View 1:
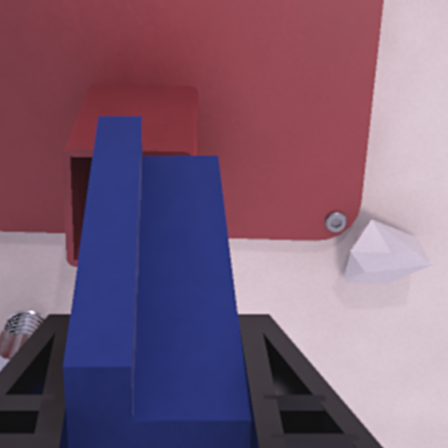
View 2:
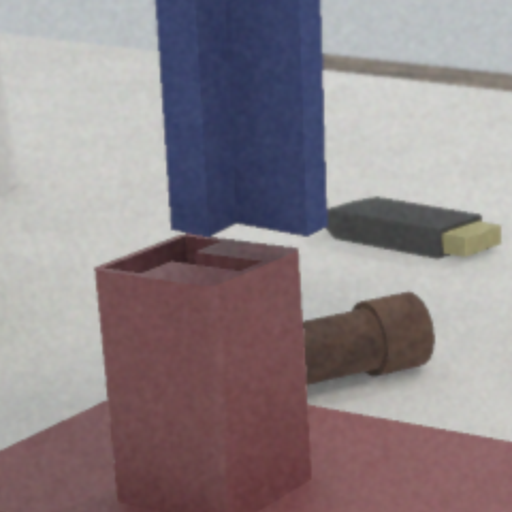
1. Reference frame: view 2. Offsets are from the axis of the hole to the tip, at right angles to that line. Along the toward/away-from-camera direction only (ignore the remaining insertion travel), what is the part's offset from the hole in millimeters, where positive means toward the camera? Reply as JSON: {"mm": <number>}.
{"mm": -4}

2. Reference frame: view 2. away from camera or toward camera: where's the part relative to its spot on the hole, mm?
away from camera, 4 mm

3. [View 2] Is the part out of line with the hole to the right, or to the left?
right

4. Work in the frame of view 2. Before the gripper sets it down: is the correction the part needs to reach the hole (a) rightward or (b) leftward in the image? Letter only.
b

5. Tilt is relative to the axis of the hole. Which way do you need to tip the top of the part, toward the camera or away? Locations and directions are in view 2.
away

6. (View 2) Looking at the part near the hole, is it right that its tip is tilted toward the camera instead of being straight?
No
